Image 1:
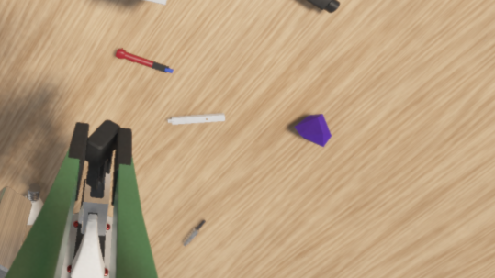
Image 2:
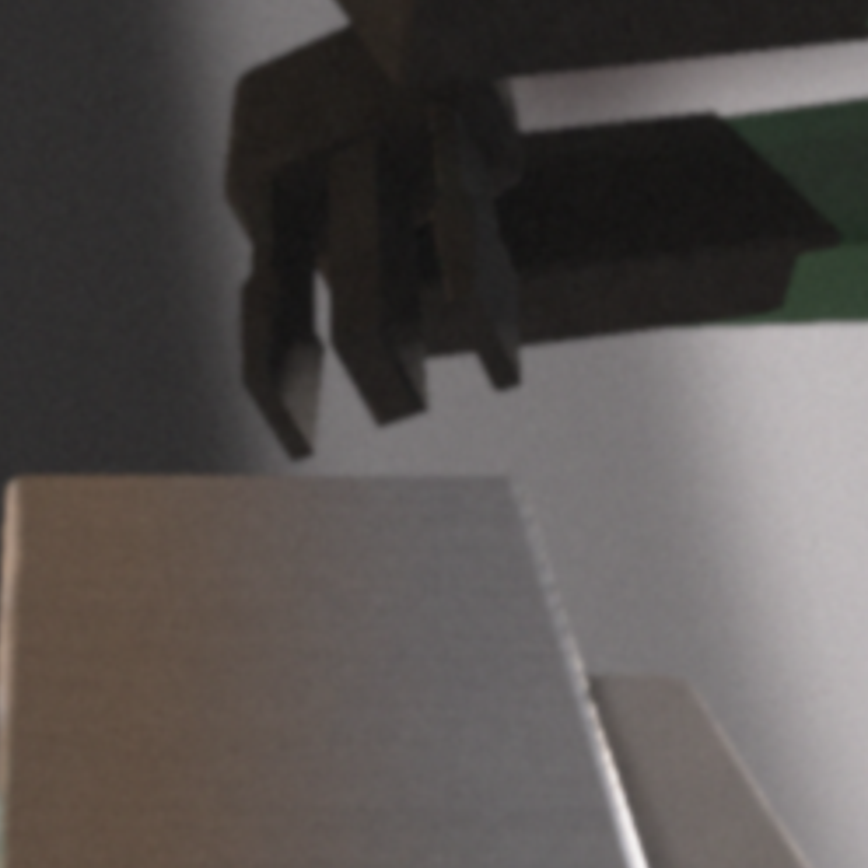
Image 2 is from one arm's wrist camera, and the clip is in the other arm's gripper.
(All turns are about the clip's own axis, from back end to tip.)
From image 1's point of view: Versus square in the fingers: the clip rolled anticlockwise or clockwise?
clockwise
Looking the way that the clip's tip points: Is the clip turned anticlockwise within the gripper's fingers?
no
